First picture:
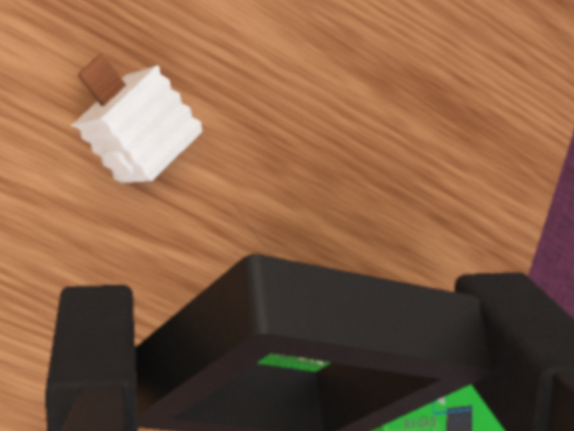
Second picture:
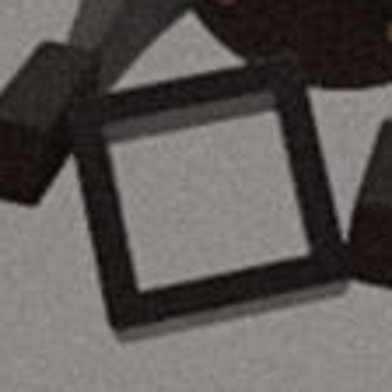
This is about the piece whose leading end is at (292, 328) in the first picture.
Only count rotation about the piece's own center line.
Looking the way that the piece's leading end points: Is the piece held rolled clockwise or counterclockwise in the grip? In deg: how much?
clockwise, 26°
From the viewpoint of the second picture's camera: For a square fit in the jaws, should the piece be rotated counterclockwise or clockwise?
clockwise
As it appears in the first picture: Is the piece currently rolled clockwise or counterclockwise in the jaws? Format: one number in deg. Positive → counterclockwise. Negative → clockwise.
-26
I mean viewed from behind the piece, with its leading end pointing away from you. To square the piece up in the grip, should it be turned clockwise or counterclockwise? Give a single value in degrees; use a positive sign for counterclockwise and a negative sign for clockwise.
26
